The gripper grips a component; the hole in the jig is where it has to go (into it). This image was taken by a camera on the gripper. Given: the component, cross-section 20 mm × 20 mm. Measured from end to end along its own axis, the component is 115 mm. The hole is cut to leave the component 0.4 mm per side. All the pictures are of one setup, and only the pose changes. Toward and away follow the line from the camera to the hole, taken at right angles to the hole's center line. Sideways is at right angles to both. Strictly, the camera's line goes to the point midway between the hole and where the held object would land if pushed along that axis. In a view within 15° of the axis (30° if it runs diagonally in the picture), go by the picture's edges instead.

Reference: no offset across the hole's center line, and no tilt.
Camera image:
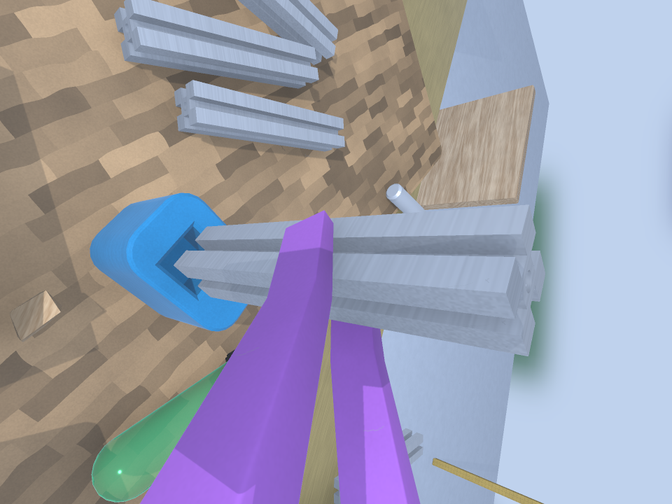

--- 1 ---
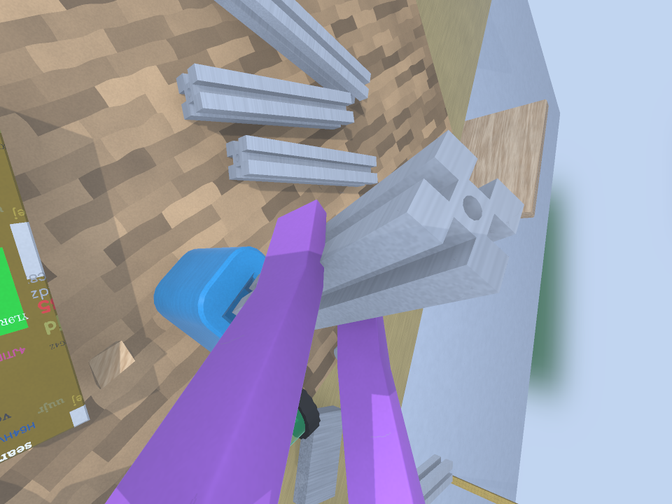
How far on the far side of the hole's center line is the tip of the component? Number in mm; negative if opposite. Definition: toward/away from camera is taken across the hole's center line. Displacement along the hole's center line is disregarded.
1

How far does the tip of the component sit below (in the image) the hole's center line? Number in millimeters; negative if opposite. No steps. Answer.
-2

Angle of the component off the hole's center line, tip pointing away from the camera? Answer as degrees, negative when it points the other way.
21

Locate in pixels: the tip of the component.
(264, 306)

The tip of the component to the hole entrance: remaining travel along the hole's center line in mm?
4 mm

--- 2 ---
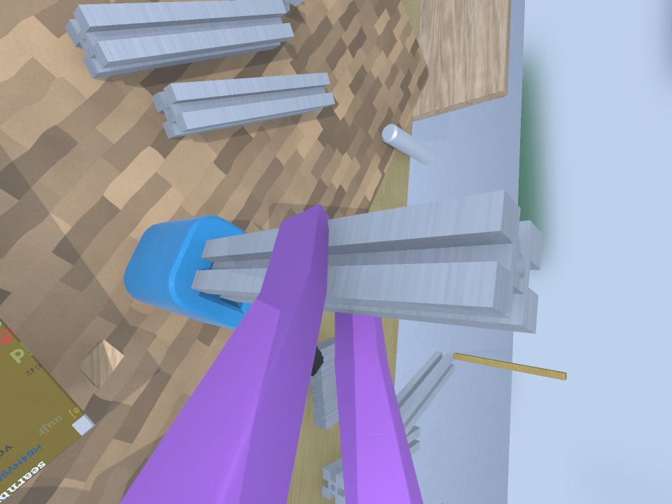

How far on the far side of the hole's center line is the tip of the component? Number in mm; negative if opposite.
-7

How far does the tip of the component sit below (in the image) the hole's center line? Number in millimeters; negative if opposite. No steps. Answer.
-3

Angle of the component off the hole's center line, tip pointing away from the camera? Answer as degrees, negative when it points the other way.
6

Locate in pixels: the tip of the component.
(221, 271)

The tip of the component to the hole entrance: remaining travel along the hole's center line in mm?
2 mm

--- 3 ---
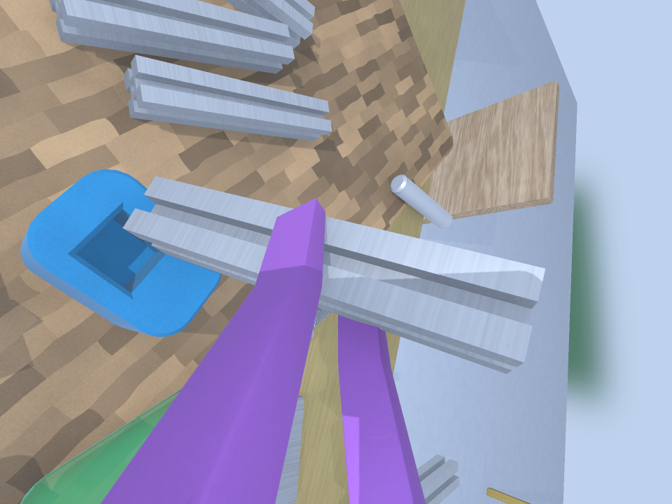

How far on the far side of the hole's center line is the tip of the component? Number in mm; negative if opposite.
12

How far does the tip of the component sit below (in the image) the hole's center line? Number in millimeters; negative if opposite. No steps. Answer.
-6

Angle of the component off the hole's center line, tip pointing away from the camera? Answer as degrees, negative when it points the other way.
-14

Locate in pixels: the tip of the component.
(160, 216)

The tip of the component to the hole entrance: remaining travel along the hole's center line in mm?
Can't tell exactly from nearly end-on: about 0 to 10 mm. A side view would settle it.

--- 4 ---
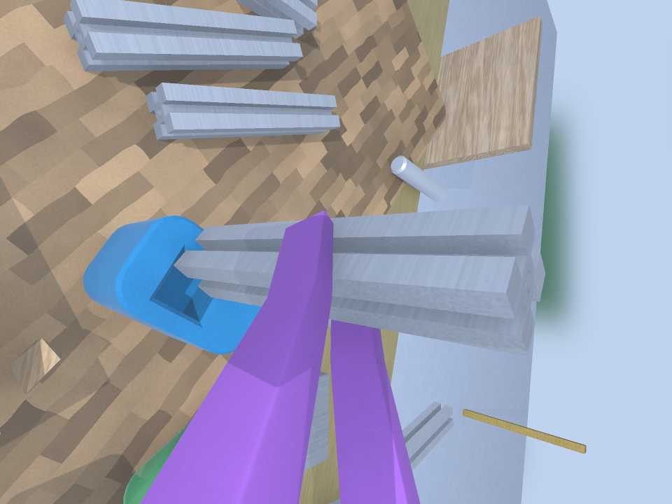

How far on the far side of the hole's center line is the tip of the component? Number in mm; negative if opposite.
5

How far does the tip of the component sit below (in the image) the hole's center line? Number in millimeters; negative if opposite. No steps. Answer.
-10

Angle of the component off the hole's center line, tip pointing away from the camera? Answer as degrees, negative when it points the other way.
-2

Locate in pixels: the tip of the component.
(208, 262)

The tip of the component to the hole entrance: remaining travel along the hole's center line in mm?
1 mm

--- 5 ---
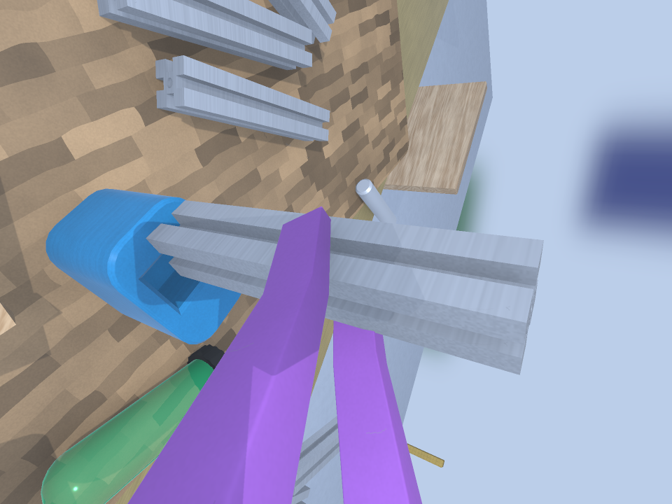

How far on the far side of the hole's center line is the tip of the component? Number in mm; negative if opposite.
-5

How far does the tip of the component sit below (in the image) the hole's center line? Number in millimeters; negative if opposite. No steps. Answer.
-13

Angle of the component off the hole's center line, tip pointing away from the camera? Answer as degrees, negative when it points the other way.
1

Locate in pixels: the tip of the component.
(182, 238)

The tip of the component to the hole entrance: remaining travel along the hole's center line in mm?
0 mm

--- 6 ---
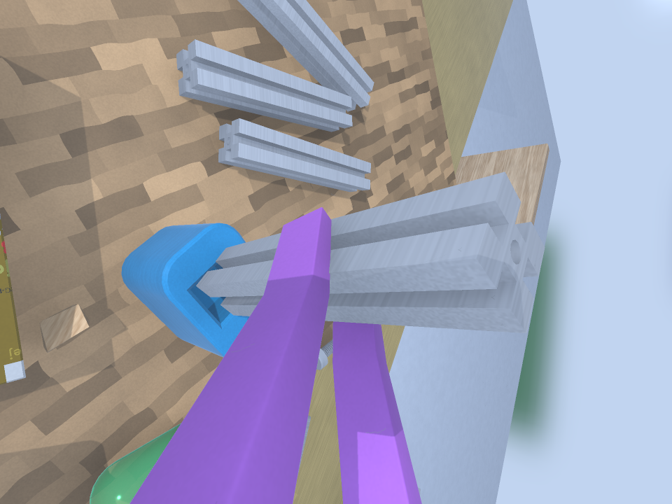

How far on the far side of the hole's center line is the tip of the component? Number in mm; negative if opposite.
-1

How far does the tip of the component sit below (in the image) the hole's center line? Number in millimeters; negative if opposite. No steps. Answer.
-4

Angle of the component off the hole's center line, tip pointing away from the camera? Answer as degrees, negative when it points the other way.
8

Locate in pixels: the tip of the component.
(229, 281)

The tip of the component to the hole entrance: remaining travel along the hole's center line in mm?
4 mm

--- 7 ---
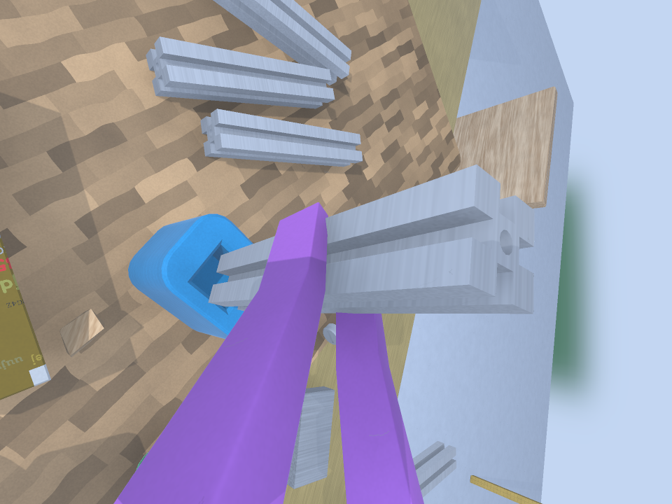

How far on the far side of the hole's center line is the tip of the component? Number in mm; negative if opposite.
0

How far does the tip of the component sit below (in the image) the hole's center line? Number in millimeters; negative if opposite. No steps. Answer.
3

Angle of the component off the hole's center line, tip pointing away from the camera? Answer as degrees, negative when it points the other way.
7

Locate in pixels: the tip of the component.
(237, 284)

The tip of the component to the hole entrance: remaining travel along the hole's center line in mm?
10 mm
